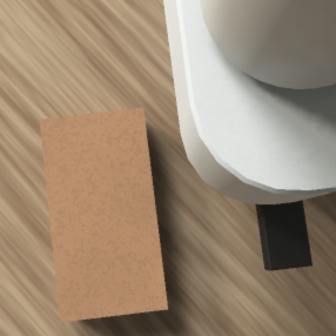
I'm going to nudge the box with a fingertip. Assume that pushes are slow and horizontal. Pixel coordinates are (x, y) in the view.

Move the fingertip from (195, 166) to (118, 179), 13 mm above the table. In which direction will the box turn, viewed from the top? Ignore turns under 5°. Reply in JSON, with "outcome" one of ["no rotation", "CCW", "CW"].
{"outcome": "CCW"}
